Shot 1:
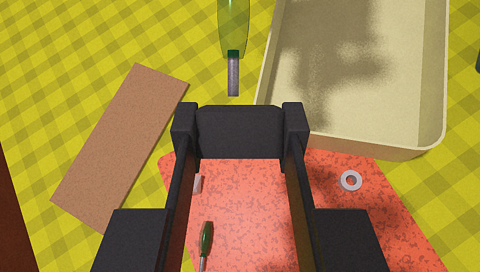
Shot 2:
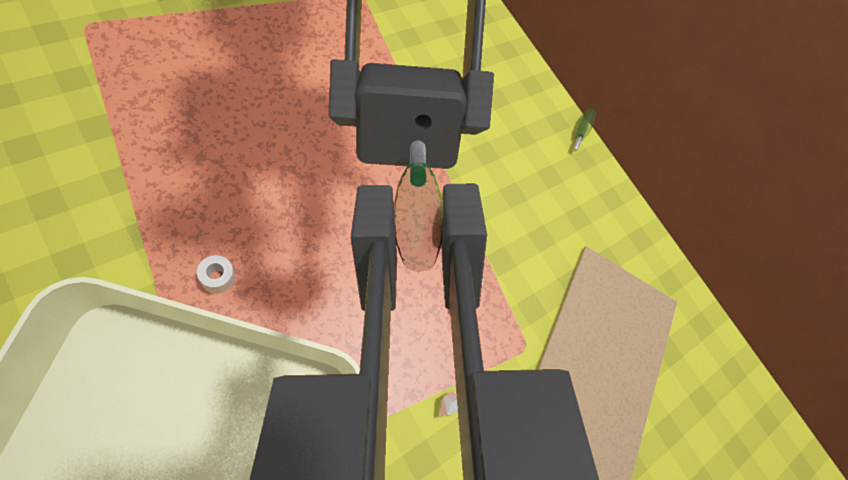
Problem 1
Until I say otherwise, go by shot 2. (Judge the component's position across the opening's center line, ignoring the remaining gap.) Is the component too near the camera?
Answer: No

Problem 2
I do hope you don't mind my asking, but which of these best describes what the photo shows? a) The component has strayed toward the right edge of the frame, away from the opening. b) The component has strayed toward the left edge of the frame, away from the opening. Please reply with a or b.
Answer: b

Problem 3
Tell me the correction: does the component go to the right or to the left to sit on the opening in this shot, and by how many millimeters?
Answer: To the right, 1.8 millimeters

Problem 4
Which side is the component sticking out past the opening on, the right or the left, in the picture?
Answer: left
